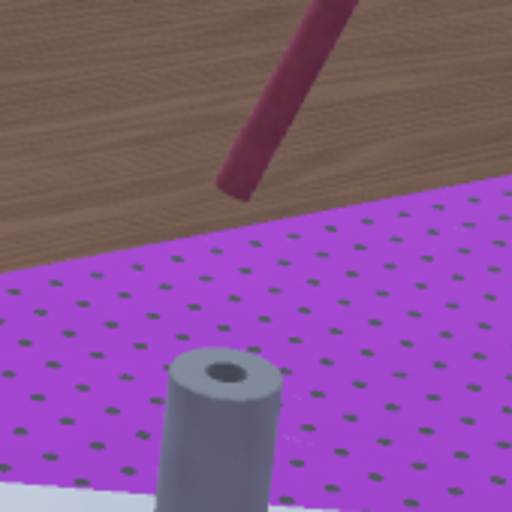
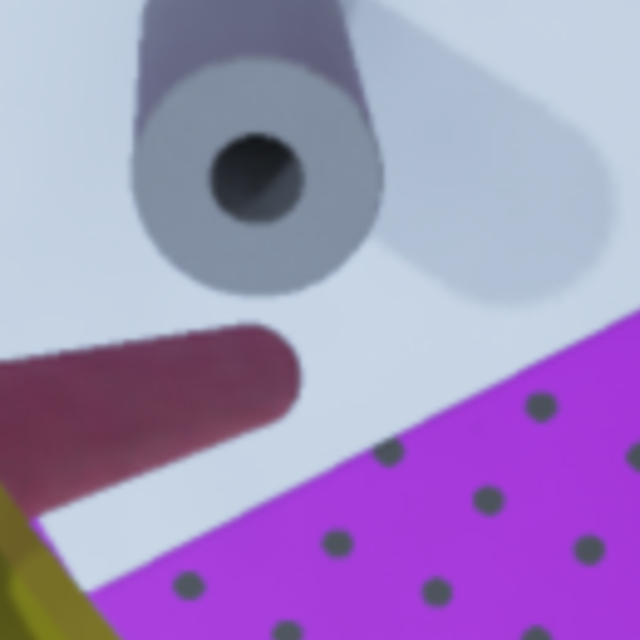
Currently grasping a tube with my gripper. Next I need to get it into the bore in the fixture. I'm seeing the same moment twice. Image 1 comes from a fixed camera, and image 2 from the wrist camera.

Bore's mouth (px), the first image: (226, 372)
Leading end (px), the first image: (231, 189)
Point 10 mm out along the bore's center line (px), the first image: (232, 325)
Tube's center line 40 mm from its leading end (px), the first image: (330, 9)
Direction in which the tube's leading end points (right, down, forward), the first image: [-0.43, 0.85, 0.29]
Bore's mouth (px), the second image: (256, 179)
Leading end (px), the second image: (250, 375)
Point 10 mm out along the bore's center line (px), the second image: (260, 214)
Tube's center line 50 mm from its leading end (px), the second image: (97, 417)
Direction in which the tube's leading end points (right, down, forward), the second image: [0.29, 0.15, 0.94]
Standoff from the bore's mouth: 36 mm
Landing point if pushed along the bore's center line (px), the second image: (239, 222)
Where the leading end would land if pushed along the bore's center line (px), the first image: (212, 363)

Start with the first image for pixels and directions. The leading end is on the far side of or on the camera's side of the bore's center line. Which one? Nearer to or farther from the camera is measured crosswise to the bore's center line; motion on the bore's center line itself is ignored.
Far side

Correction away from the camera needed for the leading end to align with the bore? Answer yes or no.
No

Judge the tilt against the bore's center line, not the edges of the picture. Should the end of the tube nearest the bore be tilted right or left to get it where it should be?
right

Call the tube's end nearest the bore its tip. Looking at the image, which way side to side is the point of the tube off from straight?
Left

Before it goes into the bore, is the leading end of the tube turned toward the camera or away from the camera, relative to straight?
toward

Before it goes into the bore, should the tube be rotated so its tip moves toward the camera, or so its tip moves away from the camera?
It should be rotated so its tip moves away from the camera.

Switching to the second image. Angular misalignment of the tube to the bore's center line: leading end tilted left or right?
Right

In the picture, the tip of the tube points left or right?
right
